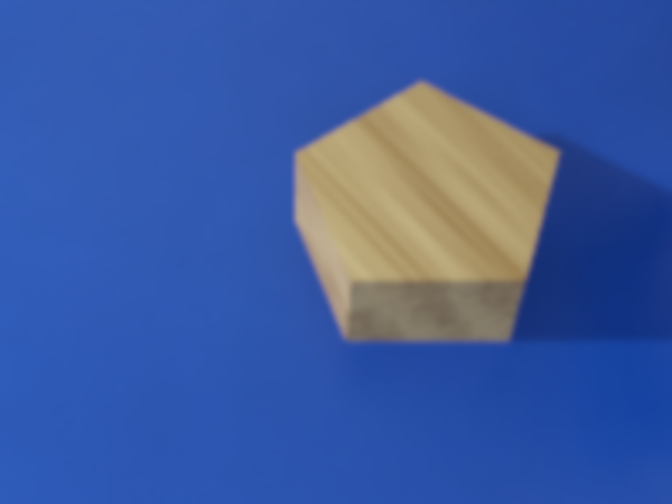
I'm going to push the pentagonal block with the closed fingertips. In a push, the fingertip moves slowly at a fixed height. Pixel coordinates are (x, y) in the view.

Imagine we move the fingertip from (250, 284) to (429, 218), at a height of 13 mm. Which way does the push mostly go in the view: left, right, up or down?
right

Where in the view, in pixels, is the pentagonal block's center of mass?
(425, 219)

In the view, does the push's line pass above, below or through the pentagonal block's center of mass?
Through it

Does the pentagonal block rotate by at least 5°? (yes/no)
no
